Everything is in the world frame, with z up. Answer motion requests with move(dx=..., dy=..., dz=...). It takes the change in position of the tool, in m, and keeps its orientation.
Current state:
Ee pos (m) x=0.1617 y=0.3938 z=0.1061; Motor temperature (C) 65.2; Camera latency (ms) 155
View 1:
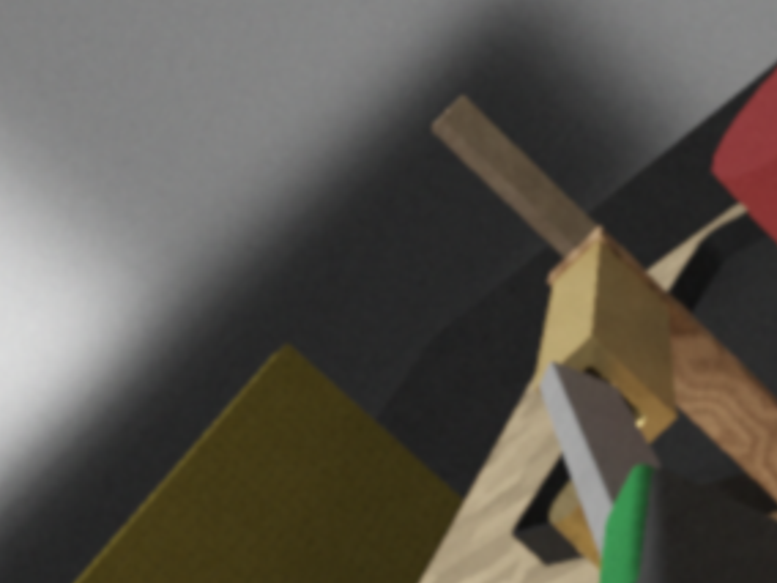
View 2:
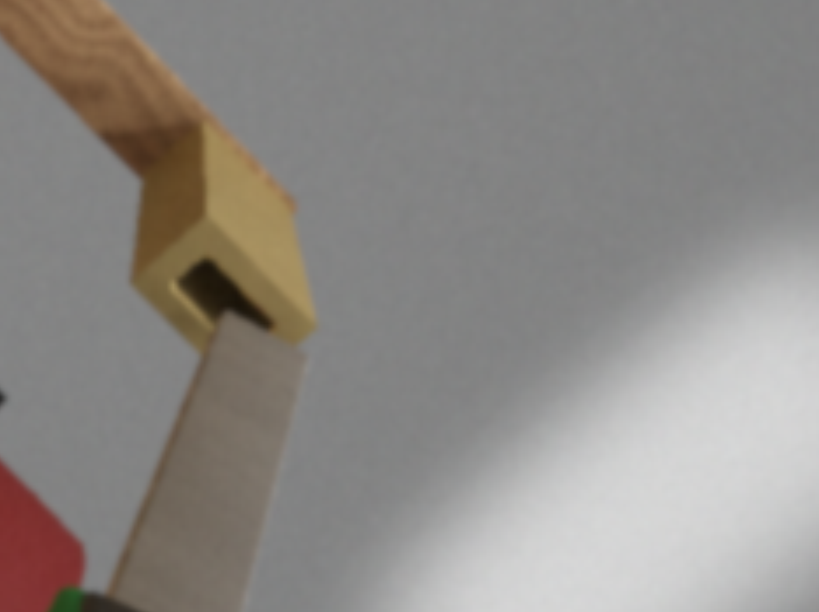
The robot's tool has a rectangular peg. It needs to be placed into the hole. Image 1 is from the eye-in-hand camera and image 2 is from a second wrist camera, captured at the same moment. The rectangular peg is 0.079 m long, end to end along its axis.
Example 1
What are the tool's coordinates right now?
x=0.1617 y=0.3938 z=0.1061
